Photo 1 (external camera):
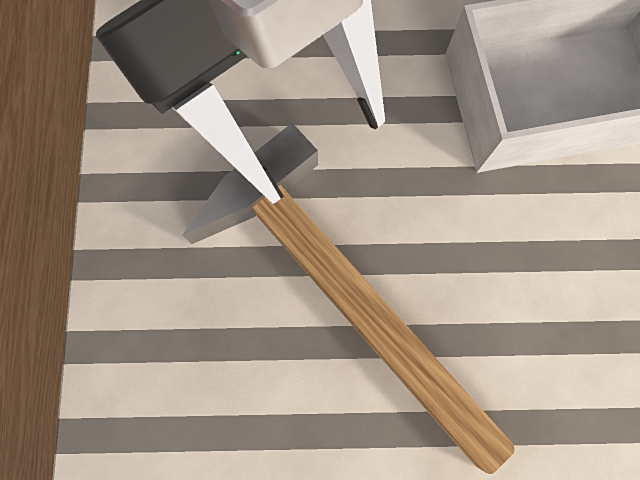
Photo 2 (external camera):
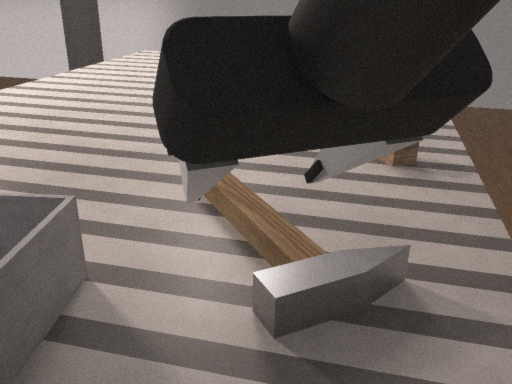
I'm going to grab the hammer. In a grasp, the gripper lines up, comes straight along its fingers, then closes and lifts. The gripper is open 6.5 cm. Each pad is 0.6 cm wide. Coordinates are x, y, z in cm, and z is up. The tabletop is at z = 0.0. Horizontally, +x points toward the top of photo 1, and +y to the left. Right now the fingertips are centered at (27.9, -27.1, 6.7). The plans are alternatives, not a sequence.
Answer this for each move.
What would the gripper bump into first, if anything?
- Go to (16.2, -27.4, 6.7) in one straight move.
Nothing
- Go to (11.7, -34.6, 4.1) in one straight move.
Nothing
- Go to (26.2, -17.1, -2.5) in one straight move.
The hammer
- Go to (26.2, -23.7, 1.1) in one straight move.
The hammer
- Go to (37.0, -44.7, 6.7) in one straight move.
Nothing
